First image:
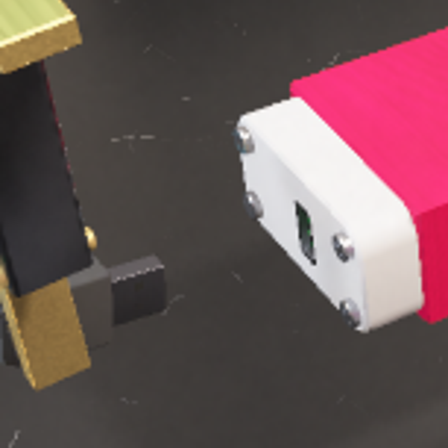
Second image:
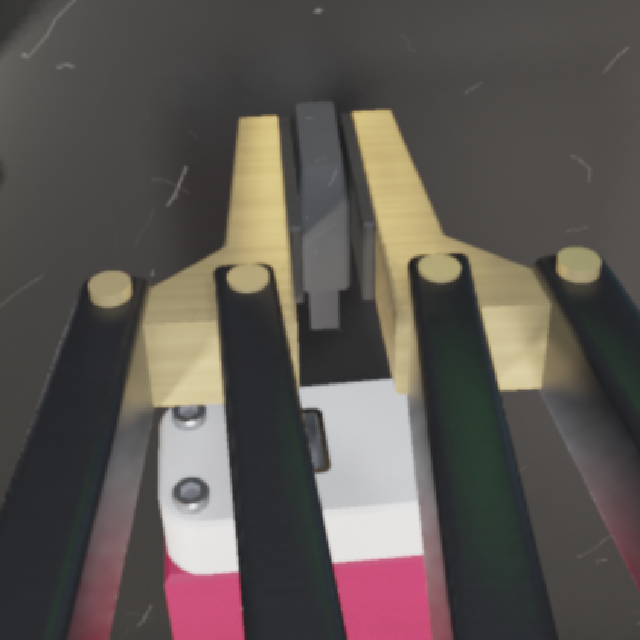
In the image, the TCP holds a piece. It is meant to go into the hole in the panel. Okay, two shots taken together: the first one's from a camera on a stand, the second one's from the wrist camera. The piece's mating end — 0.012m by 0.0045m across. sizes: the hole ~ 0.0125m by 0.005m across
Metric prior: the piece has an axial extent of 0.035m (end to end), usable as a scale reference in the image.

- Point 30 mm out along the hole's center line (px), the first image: (173, 284)
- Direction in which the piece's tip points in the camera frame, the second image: [0.07, 0.77, 0.64]
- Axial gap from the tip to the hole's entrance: 31.5 mm

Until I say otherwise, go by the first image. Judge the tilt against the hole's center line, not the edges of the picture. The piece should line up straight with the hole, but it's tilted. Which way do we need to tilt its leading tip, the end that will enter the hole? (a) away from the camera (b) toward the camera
b
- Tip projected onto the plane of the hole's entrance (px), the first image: (298, 229)

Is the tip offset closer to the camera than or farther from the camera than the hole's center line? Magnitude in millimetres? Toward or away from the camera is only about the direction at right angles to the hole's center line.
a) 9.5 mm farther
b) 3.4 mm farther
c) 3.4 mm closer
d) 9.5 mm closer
b

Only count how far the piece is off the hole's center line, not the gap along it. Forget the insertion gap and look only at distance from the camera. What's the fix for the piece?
Move it toward the camera.
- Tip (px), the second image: (322, 300)
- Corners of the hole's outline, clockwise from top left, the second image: (288, 414), (316, 411), (325, 467), (296, 470)
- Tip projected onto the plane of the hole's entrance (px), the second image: (325, 433)
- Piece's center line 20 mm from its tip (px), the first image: (67, 310)
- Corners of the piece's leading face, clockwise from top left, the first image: (155, 253), (164, 265), (165, 310), (156, 298)

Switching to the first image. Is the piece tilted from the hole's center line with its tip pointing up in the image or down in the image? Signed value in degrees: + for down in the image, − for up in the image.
4

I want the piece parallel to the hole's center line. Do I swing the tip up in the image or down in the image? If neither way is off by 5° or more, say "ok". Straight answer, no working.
ok
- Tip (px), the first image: (160, 282)
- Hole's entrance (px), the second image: (306, 440)
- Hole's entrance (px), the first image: (305, 233)

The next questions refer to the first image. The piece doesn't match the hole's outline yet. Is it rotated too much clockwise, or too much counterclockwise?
It's rotated too much clockwise.

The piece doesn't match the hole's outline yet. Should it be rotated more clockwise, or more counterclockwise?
It should be rotated more counterclockwise.
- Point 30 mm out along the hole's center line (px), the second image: (301, 314)

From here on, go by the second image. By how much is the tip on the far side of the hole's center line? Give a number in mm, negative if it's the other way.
1.5

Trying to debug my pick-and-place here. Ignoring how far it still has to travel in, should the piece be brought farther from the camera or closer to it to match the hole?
Closer

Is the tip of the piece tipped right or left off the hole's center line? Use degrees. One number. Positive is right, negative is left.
0
